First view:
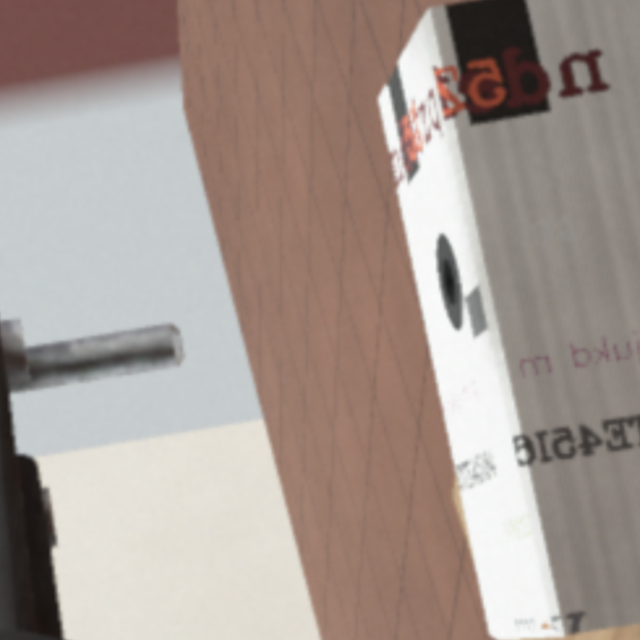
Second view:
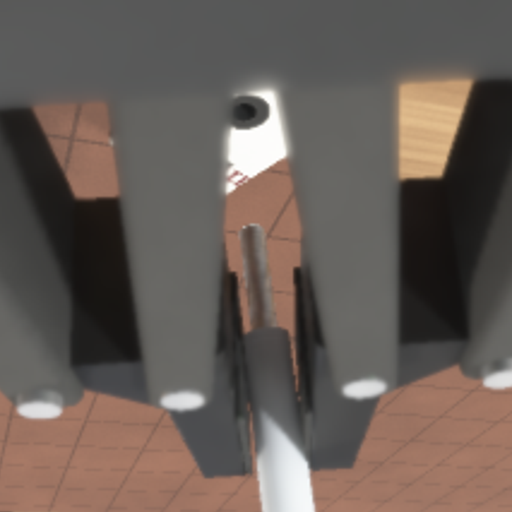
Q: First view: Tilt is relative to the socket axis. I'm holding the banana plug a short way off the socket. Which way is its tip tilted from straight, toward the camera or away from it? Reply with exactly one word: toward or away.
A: toward
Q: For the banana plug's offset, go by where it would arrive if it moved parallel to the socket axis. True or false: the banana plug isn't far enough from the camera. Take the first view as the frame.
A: True
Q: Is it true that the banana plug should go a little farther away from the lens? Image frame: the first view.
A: Yes
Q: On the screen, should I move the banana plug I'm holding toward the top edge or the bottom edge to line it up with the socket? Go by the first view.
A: top
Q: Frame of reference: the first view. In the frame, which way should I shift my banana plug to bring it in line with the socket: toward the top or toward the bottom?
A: top
